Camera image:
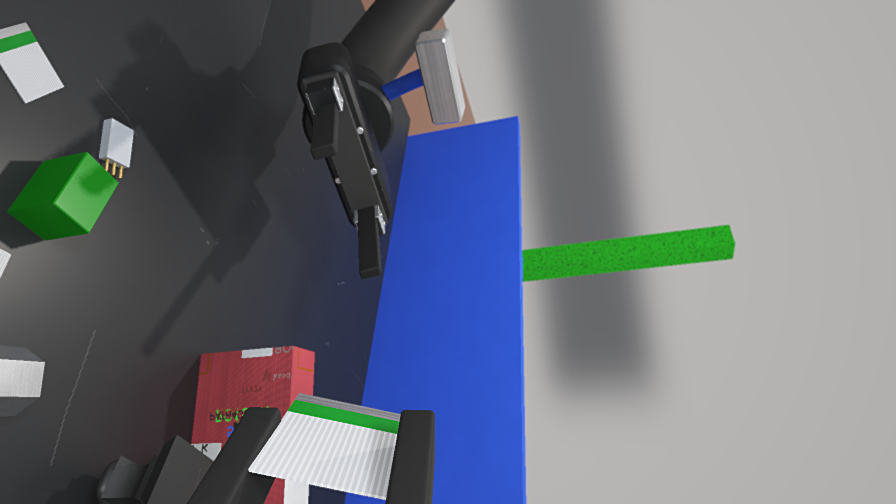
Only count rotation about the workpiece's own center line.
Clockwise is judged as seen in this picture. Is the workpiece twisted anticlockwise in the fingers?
no
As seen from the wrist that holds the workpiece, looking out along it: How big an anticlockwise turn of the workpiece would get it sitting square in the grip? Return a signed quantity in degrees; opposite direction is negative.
12
